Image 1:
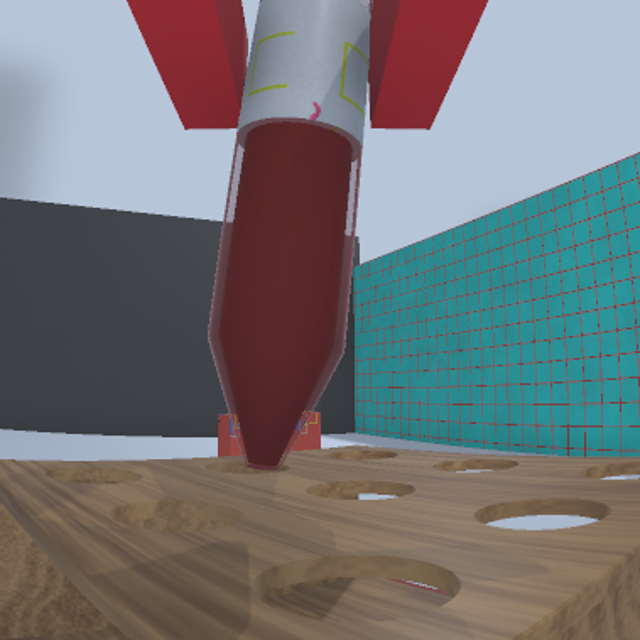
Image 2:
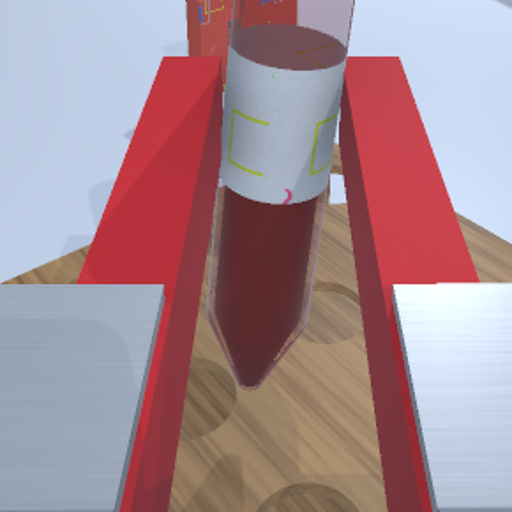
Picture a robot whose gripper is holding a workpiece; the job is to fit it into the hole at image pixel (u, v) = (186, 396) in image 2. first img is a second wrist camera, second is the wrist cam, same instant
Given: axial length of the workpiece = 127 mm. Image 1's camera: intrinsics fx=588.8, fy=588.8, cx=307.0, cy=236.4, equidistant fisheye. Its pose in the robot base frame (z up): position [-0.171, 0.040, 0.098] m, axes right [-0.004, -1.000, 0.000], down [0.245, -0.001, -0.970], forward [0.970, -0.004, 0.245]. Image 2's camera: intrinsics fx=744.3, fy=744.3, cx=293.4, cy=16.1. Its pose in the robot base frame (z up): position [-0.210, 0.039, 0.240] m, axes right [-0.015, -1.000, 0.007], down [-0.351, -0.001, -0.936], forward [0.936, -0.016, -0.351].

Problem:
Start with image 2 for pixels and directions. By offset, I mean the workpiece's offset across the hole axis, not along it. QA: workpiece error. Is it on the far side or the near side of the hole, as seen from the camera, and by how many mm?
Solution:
Near side, 7 mm
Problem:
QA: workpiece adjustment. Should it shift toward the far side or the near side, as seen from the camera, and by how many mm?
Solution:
Far side, 7 mm
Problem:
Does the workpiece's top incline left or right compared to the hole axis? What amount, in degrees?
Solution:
6 deg right
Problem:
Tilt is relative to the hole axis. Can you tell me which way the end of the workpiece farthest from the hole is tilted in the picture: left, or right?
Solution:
Right
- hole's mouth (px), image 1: (176, 514)
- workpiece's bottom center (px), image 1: (262, 467)
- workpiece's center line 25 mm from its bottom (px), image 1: (276, 336)
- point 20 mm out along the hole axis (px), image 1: (176, 417)
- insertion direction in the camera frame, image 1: [0.00, 0.97, -0.24]
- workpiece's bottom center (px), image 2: (249, 380)
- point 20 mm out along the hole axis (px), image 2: (183, 339)
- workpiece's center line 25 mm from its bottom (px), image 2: (258, 304)
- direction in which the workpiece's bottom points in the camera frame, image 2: [-0.11, 0.93, 0.34]
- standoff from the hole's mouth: 1.1 cm
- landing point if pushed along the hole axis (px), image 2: (249, 413)
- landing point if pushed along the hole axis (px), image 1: (262, 525)
